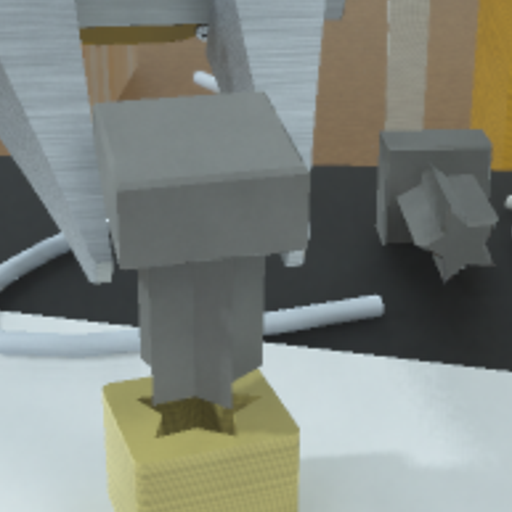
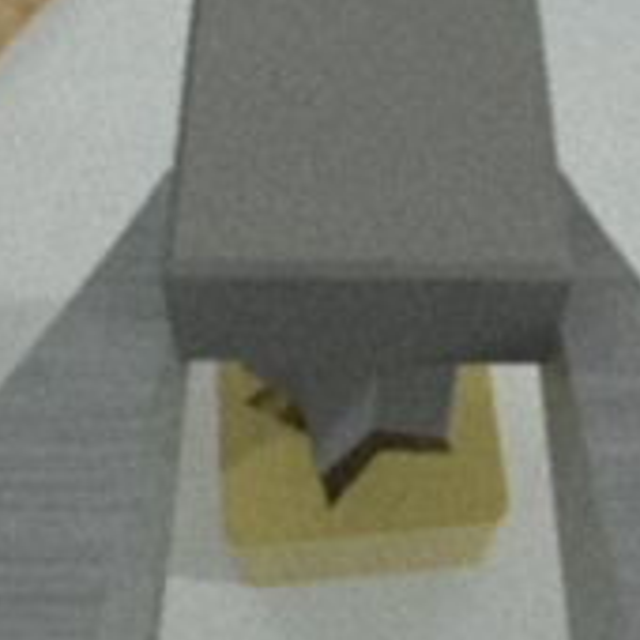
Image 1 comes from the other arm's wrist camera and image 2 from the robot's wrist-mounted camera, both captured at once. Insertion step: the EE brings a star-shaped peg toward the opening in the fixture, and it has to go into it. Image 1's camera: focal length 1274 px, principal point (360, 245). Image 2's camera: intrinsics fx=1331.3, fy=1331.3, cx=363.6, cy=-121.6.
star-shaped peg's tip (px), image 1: (199, 378)
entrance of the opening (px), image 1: (198, 408)
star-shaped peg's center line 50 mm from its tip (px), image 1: (197, 156)
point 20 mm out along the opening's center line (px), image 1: (196, 319)
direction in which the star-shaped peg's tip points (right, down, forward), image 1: [-0.06, 0.85, 0.52]
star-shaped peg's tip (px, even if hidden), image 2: (353, 375)
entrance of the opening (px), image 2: (355, 391)
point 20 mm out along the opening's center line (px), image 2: (356, 338)
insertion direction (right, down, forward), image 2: [-0.01, 0.60, 0.80]
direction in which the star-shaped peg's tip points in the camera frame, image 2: [-0.03, 0.70, 0.71]
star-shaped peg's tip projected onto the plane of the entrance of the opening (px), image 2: (352, 392)
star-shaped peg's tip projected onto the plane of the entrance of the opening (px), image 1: (199, 407)
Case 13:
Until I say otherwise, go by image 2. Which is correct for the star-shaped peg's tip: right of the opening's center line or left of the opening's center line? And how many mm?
left, 0.3 mm
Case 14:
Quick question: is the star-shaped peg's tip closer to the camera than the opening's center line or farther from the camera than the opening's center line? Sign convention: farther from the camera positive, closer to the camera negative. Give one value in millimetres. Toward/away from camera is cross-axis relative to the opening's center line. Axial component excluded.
-0.1
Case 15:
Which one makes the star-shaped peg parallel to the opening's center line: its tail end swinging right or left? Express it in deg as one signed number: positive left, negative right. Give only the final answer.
+1
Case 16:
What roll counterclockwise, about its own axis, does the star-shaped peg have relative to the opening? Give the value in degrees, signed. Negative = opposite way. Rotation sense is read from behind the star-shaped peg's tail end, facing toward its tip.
-5
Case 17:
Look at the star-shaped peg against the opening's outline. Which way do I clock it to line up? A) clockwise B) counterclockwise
B
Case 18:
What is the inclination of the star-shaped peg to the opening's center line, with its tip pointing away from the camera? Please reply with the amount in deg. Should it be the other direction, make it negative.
-8
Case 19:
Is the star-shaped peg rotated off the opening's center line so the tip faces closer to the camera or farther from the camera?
closer
